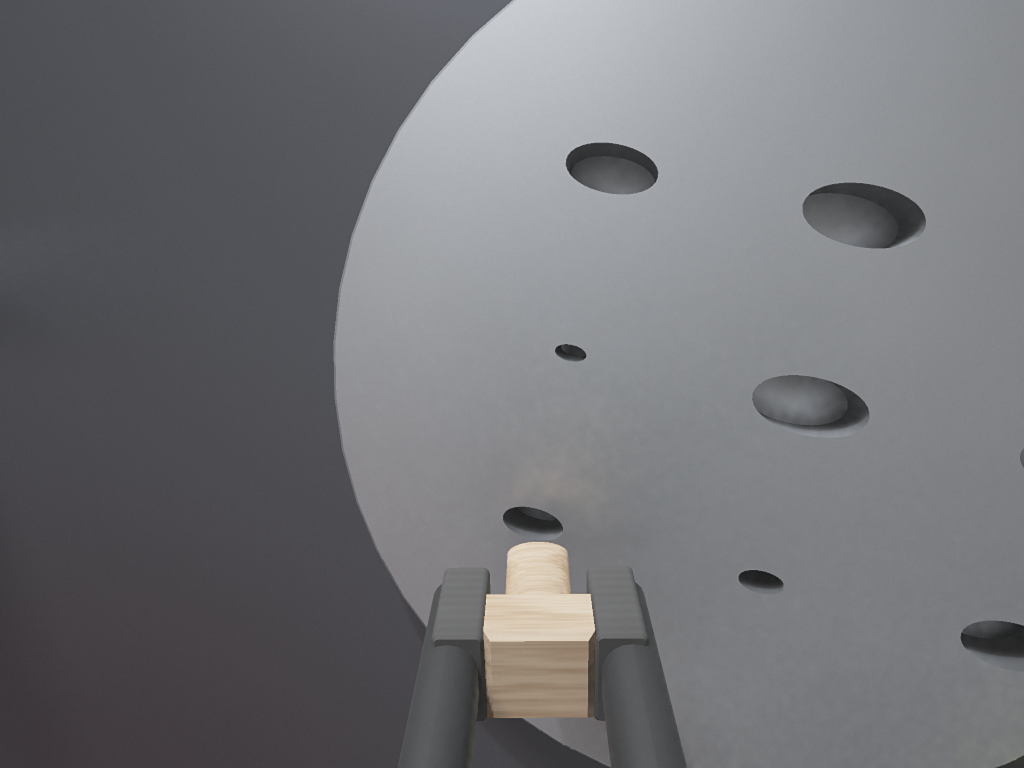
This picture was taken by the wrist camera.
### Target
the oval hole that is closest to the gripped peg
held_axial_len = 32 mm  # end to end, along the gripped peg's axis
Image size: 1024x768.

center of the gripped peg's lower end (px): (537, 554)
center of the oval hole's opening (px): (532, 523)
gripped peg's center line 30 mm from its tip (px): (539, 669)
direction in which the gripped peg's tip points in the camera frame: [0.02, -0.34, 0.94]
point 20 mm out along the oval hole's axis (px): (517, 559)
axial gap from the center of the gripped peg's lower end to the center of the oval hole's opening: 9.2 mm
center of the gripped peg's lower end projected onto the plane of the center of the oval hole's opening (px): (543, 537)

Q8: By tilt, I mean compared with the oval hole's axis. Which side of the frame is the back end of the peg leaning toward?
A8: Right

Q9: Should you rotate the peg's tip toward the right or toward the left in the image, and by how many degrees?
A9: Toward the right, 11.4°

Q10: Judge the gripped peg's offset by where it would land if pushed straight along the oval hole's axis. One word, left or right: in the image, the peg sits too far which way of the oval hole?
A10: right

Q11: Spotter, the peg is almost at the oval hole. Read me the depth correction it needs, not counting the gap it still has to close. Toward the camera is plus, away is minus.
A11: +2.0 mm

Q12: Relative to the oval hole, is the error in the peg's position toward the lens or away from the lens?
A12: Away from the lens

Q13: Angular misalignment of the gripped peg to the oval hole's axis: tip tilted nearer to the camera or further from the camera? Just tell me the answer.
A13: nearer

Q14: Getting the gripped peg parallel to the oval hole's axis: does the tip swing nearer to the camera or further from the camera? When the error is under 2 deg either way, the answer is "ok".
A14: further

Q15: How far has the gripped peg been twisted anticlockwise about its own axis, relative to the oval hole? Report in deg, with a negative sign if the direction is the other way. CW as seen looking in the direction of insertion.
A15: +12.3

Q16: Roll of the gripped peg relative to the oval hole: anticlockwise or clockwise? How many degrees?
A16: anticlockwise, 12.3 deg
